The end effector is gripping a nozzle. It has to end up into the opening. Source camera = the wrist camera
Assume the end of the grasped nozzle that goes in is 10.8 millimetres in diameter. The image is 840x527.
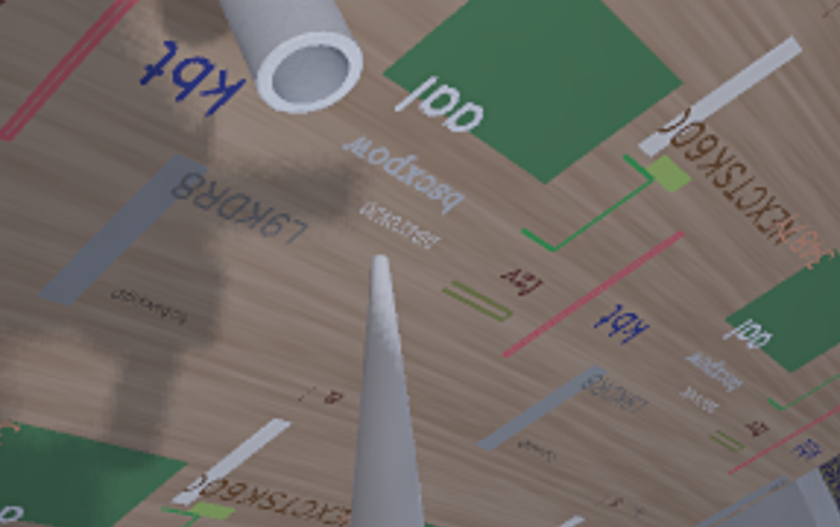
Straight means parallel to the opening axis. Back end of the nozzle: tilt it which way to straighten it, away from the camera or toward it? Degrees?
Toward the camera, 7°
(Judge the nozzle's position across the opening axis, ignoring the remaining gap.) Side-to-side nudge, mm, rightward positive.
2 mm
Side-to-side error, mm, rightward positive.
-2 mm
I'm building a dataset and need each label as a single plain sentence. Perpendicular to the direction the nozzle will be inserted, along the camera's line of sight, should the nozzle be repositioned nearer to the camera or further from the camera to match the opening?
It should be repositioned nearer to the camera.
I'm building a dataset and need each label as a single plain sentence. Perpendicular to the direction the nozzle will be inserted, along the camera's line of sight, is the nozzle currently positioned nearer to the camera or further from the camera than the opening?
It is positioned further from the camera.
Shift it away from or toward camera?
Toward
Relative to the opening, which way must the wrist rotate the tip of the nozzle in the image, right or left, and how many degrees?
Left, 19 degrees
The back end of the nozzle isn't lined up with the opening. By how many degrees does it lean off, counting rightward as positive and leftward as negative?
-19°
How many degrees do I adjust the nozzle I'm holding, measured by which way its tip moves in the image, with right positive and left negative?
-19°
